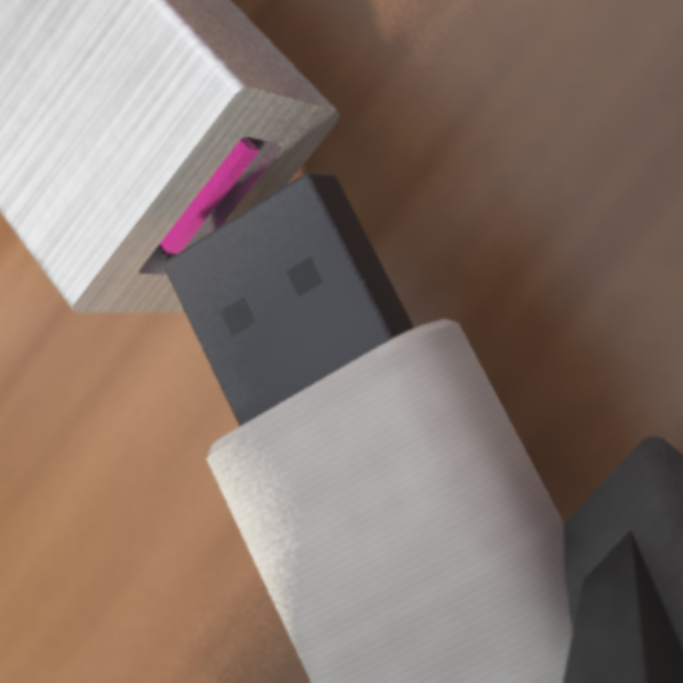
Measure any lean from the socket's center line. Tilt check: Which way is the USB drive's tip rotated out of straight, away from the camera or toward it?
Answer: The tip is rotated 16° toward the camera.
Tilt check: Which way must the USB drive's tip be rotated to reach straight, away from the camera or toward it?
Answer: The tip must be rotated 16° away from the camera.
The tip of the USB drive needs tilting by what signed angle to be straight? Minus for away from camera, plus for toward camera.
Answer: -16°
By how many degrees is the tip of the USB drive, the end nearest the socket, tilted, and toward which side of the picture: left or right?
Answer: 14° to the right
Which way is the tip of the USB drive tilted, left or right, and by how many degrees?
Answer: Right, 14 degrees
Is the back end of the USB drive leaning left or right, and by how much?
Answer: Left, 14°
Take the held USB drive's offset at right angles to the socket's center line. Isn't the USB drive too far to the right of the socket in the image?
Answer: Yes
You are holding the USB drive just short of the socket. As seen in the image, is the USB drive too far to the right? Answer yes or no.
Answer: Yes
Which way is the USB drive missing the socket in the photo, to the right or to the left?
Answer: It's missing it to the right.
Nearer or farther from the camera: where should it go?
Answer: farther
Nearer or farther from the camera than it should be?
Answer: nearer
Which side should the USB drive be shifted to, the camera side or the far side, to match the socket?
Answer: The far side, 2.7 mm.
